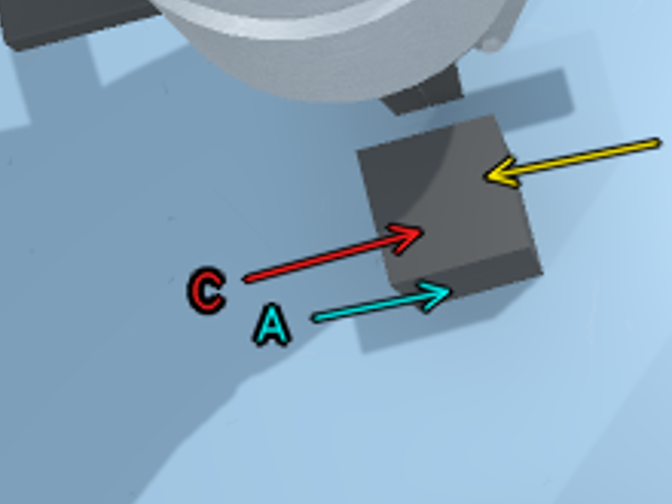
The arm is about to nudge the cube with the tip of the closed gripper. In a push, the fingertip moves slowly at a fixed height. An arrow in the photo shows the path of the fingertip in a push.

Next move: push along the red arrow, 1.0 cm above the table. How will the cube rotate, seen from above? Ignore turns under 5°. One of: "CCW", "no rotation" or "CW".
no rotation
